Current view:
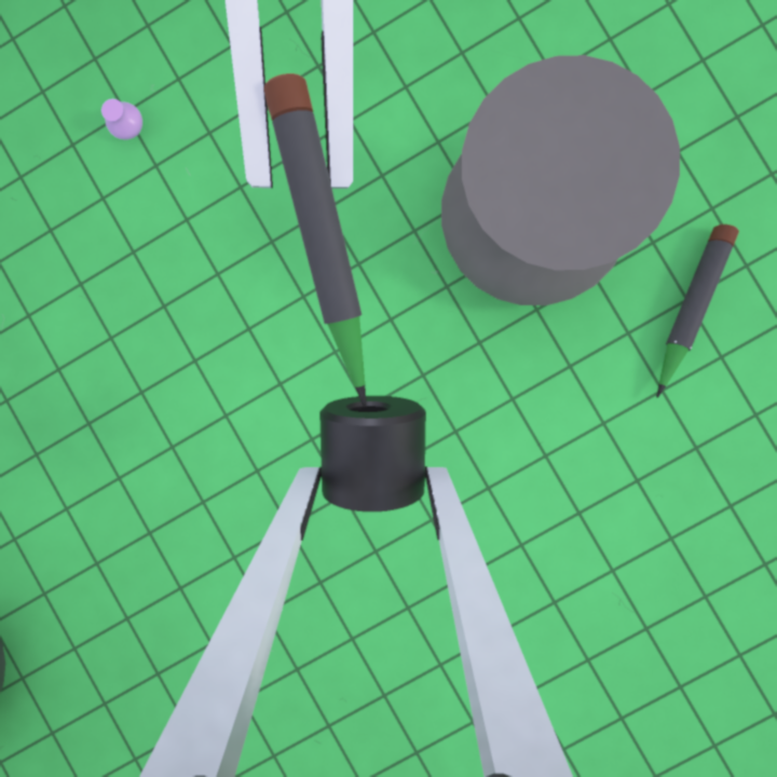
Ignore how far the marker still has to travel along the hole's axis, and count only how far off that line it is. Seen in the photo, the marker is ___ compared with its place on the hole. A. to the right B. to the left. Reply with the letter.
B
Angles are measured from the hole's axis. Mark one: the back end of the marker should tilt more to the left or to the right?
right
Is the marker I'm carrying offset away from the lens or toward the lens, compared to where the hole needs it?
It's offset toward the lens.
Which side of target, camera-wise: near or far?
Near.
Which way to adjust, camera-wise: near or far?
Far.
